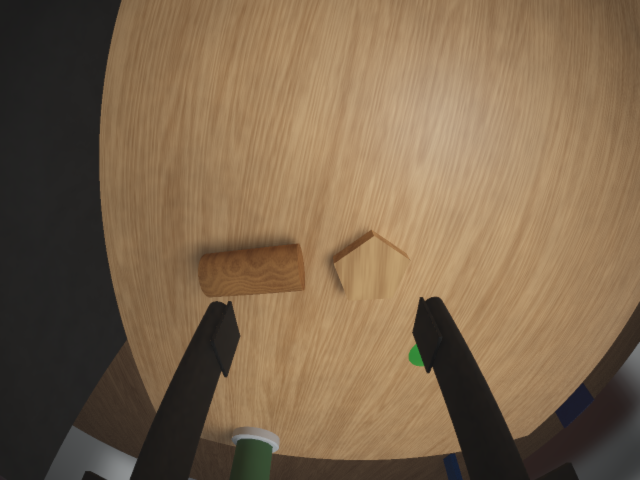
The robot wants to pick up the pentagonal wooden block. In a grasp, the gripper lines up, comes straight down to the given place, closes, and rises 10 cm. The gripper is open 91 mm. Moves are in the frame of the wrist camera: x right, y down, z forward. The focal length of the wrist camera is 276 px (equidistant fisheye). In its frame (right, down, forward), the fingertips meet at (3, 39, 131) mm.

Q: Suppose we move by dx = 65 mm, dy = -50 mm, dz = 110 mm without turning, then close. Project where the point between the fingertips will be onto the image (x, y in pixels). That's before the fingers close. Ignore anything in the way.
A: (395, 227)

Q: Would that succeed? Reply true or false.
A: false

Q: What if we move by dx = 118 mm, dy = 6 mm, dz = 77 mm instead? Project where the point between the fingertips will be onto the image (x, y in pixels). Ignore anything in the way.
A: (463, 293)

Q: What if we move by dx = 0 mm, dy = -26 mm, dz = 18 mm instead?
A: (325, 263)

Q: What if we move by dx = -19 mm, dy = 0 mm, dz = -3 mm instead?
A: (287, 321)

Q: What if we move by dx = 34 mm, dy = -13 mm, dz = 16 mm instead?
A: (387, 288)

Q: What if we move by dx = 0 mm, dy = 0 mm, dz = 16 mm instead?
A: (325, 311)

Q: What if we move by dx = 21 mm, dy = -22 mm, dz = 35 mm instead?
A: (358, 268)

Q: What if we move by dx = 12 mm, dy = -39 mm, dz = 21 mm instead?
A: (346, 241)

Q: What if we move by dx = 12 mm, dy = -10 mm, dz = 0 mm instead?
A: (351, 299)
